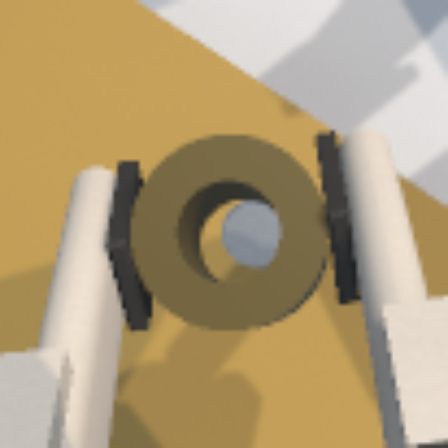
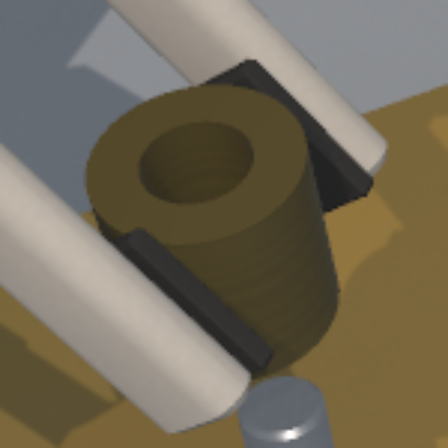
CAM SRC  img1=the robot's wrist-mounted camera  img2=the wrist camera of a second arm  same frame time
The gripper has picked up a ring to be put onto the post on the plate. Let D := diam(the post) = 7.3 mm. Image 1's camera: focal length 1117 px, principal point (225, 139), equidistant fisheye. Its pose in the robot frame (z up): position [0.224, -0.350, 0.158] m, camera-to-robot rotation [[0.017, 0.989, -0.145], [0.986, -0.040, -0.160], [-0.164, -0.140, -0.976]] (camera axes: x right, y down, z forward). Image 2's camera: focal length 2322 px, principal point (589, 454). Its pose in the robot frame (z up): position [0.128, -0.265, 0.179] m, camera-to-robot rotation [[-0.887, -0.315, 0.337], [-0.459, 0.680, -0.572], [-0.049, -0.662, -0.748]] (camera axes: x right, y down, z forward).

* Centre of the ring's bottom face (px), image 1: (244, 243)
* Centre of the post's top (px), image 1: (254, 232)
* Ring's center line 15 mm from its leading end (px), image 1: (229, 233)
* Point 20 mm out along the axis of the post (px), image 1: (223, 219)
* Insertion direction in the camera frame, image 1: [0.16, 0.14, 0.98]
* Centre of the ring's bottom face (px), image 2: (236, 306)
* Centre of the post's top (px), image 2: (280, 404)
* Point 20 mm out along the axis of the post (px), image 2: (241, 227)
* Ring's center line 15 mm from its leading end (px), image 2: (198, 172)
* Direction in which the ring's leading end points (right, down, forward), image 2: [0.07, 0.61, 0.79]
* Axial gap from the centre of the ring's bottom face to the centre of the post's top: 11.3 mm
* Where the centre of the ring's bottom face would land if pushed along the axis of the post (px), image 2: (258, 402)
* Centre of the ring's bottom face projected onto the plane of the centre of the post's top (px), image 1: (259, 248)
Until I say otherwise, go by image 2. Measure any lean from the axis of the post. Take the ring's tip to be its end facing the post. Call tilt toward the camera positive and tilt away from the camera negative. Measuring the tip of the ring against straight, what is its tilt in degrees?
-3°
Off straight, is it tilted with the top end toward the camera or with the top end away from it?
Top toward
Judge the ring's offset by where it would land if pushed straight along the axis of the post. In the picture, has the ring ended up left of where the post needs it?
Yes
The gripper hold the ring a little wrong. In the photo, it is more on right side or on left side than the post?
Left side
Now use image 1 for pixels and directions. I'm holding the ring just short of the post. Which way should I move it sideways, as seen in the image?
Left.
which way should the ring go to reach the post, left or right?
left
